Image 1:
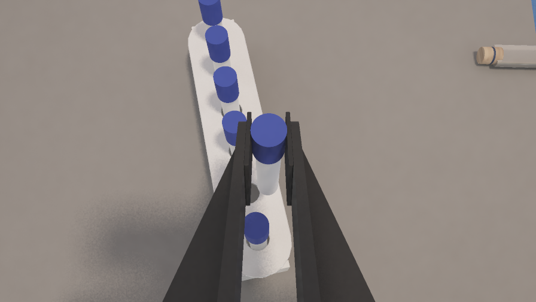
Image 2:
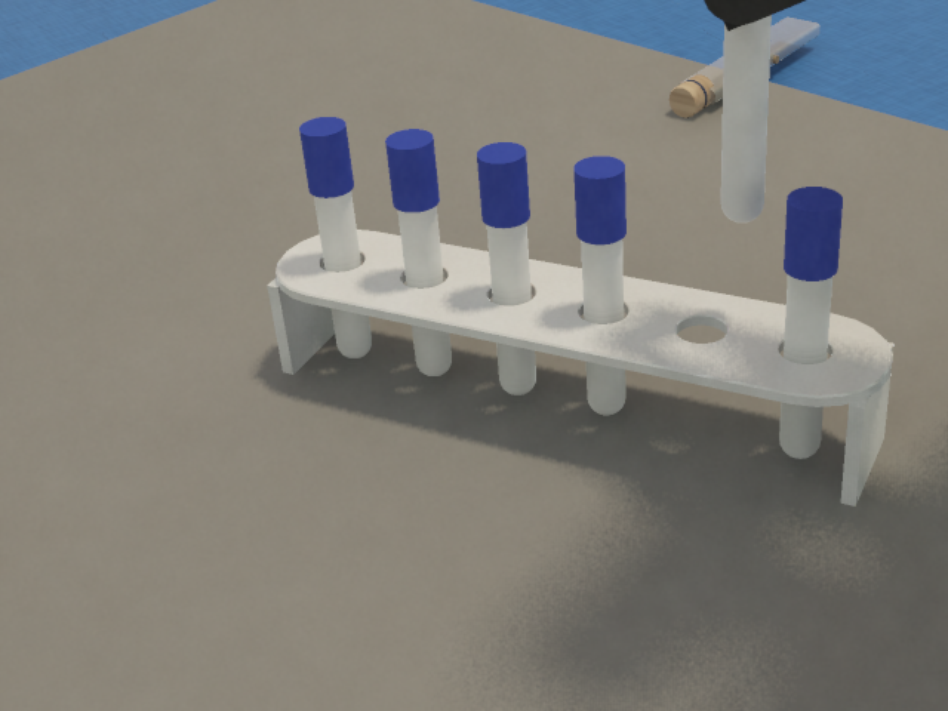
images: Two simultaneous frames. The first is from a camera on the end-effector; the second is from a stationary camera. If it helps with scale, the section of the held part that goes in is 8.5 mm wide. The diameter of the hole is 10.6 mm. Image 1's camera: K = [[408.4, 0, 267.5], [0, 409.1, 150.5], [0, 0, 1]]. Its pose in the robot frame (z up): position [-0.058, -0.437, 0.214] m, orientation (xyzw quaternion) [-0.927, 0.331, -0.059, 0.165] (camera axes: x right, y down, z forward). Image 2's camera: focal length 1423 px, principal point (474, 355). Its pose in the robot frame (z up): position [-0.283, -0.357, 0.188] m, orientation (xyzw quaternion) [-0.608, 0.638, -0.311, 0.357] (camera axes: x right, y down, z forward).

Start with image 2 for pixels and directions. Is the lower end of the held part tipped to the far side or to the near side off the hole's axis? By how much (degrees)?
0°

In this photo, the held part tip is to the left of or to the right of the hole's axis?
Right

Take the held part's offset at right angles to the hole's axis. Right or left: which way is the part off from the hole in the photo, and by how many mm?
Right, 7.6 mm

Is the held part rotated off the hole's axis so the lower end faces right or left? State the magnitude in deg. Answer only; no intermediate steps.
0°

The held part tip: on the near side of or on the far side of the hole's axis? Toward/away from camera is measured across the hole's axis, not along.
Far side

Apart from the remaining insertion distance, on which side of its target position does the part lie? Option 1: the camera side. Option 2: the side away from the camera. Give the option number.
2
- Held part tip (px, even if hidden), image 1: (267, 187)
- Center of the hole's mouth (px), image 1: (248, 192)
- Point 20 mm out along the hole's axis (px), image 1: (246, 180)
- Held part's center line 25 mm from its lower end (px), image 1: (268, 169)
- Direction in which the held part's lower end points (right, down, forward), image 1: [-0.01, 0.35, 0.94]
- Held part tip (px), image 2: (741, 220)
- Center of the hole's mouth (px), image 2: (701, 328)
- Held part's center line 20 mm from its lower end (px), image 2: (744, 128)
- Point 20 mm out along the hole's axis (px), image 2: (702, 244)
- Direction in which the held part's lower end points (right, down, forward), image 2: [0.08, 0.83, 0.55]
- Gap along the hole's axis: 22.2 mm
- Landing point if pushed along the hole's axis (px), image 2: (739, 313)
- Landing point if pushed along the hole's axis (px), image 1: (267, 199)

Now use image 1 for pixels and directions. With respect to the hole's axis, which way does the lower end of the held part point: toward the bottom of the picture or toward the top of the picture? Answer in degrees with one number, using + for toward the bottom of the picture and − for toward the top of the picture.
0
